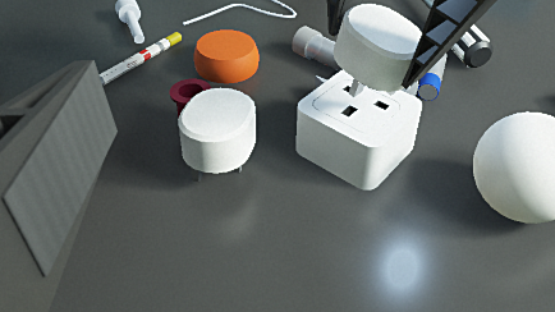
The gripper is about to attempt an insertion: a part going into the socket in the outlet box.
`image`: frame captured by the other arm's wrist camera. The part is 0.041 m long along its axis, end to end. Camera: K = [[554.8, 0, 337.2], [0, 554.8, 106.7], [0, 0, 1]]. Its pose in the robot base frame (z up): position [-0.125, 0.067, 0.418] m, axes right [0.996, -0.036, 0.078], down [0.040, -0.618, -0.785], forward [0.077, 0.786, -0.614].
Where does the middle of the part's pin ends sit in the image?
[363, 87]
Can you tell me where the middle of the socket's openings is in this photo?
[356, 104]
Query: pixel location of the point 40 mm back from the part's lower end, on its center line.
[385, 30]
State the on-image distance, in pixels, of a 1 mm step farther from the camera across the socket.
1.1
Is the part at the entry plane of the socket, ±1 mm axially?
No
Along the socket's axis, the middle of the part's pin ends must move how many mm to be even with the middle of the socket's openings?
16 mm
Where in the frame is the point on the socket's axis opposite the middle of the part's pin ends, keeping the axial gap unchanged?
[359, 82]
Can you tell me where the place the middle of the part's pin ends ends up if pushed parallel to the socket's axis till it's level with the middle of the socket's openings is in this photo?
[360, 110]
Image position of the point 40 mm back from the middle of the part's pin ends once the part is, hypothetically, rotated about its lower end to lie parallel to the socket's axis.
[371, 23]
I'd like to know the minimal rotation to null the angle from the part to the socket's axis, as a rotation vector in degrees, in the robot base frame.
[-6, -10, 0]
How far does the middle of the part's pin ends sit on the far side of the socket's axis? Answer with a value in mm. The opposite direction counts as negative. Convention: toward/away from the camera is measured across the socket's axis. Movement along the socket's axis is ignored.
-4
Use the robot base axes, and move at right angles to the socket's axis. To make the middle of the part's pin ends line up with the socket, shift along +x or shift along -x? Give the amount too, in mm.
-x, 2 mm
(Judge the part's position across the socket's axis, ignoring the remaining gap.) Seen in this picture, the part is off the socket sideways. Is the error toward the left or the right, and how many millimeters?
Toward the right, 2 mm
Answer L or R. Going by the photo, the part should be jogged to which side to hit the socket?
L
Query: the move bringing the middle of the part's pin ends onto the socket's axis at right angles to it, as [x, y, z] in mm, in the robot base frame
[-1.7, 4.6, 0.0]
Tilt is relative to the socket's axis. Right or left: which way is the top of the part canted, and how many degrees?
Right, 10 degrees
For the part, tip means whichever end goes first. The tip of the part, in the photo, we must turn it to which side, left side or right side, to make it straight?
right
